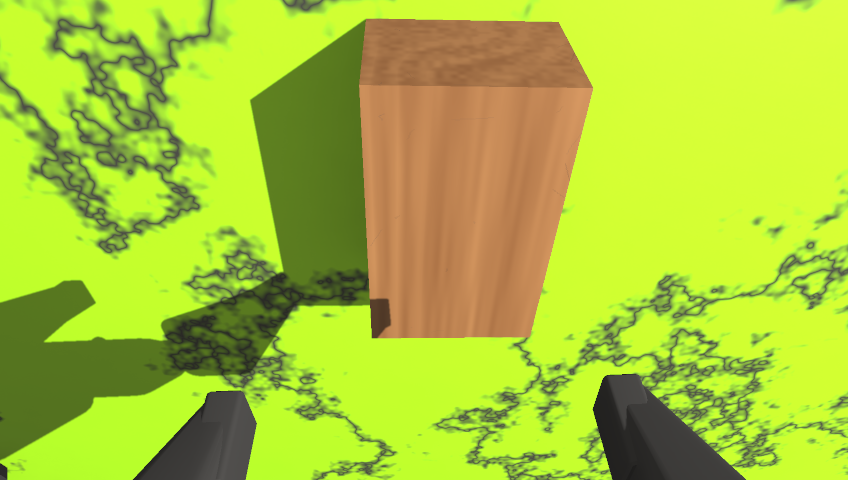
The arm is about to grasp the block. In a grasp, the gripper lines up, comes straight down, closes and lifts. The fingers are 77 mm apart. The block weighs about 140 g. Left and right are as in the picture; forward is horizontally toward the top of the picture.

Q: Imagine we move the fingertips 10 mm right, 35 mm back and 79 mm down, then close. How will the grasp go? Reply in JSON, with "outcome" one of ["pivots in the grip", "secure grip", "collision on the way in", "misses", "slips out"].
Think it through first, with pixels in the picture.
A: Open fingertips: (340, 263) and (550, 255)
Their height above the table: 21 mm
Way in: clear.
The fingers overlap it by 20 mm from their tips.
Width at the pads: 58 mm
Once gripped, the pads press on it about 5° from head-on.
Weight: about 140 g
Center of mass: (456, 194), 30 mm horizontally from the middle of where it's gripped
The pads can hold that.
Answer: {"outcome": "secure grip"}

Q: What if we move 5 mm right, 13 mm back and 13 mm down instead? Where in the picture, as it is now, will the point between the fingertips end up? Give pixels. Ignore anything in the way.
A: (442, 382)

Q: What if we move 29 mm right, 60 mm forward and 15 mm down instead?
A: (588, 128)

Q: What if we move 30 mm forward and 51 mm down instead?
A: (417, 157)

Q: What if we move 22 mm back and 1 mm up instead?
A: (424, 452)

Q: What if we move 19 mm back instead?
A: (424, 442)

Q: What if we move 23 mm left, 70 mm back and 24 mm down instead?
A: (352, 452)

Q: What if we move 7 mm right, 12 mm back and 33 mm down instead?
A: (444, 318)
